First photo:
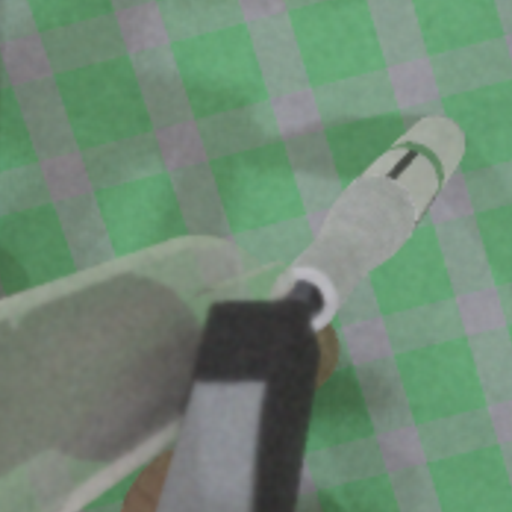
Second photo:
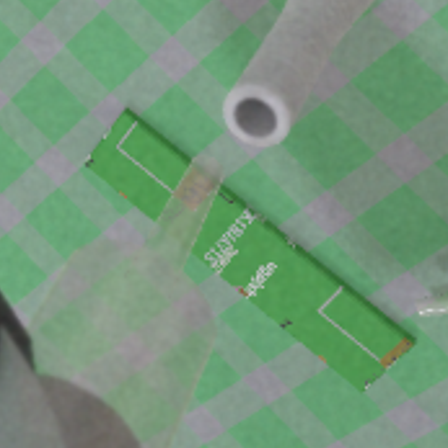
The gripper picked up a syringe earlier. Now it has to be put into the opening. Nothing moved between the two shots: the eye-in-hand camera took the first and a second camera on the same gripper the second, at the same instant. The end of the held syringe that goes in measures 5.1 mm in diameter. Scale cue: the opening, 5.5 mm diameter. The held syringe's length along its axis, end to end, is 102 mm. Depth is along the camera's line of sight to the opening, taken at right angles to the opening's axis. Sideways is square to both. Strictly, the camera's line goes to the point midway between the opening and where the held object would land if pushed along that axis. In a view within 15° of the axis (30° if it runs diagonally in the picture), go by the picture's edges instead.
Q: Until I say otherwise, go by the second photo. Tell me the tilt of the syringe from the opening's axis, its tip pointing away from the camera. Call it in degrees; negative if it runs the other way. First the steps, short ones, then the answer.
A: If it were straight, the syringe would be seen about 37° from end-on
It's seen about 43° from end-on
Its back end leans 43 - 37 = 6° away from the camera, so its tip points toward the camera
Answer: -6
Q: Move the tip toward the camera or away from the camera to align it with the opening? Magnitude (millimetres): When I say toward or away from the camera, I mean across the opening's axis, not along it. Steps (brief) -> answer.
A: The second photo: tip at (208, 168), opening at (255, 117)
The first photo: tip at (278, 278), opening at (302, 301)
Let g be the gap along the axis, d the offset away from the second photo's camera, and s the offset to the right in the second photo
s ≈ -1.6 mm
In the second photo it looks 8.1 mm out along the axis: 0.56 g + 0.83 d + 0.01 s = 8.1
In the first photo it looks -3.9 mm across the axis (right is positive): -0.95 d - 0.32 s = -3.9
Solving: g = 7.6 mm, d = 4.6 mm
Answer: 4.6 mm toward
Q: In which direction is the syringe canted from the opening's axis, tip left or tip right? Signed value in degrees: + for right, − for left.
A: -3
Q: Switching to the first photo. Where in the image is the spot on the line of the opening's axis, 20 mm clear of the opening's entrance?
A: (263, 347)
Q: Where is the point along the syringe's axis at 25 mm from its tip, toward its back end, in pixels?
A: (195, 321)
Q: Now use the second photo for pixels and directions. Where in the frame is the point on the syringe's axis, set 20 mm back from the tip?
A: (148, 284)
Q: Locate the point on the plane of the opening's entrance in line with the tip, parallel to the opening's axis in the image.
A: (227, 137)
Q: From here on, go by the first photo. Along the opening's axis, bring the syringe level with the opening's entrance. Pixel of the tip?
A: (293, 263)
